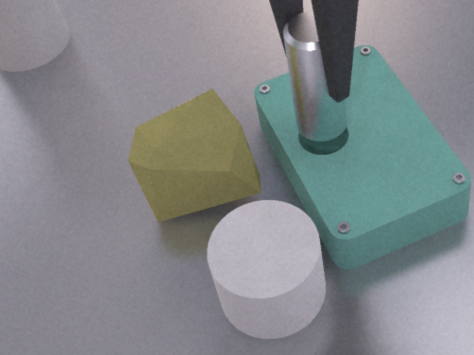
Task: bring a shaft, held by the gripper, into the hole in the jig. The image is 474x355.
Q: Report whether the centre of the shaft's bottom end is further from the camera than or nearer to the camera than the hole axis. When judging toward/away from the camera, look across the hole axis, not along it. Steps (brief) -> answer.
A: Tip at (322, 124), hole at (323, 135)
Gap along the axis ≈ 8.0 mm
Pushed straight in, it lands at (323, 136)
Its miss has a component of 1.5 px nearer to the camera
Scale that way ≈ 1.76 px/mm
Offset = 1.5 / 1.76 = 0.9 mm
So: Nearer
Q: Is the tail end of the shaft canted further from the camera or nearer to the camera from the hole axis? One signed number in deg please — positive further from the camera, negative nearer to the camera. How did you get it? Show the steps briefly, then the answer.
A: Tip at (322, 124)
50 mm back along its center line: (312, 40)
If it were straight, that would be at (312, 40)
The difference has a component of 0.0 px further from the camera
At about 1.77 px/mm, that's 0.0 / 1.77 = 0.0 mm
Its tail end leans asin(0.0 / 50) = 0° that way
So: 0
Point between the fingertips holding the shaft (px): (317, 78)
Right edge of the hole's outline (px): (348, 132)
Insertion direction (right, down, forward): [0.10, 0.70, 0.70]
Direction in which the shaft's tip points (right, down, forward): [0.10, 0.70, 0.70]
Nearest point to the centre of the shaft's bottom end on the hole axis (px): (322, 123)
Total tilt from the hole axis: 0°
